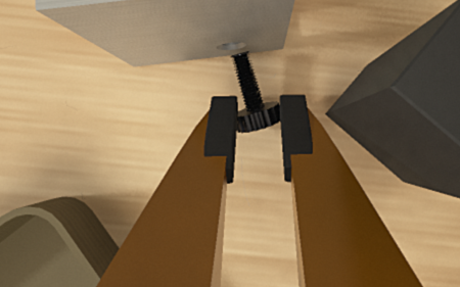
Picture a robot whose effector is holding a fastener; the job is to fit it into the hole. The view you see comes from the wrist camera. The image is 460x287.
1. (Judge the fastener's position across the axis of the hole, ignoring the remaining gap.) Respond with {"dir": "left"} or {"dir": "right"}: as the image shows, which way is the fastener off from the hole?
{"dir": "right"}
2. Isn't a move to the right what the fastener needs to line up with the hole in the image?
No
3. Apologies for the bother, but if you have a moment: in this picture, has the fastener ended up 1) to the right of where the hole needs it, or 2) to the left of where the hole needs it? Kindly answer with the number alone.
1
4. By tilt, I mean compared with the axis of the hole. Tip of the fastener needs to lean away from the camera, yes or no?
Yes
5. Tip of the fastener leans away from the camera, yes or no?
No
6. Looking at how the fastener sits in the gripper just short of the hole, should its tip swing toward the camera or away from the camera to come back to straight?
Its tip should swing 14° away from the camera.
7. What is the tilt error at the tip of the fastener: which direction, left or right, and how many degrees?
Left, 9°
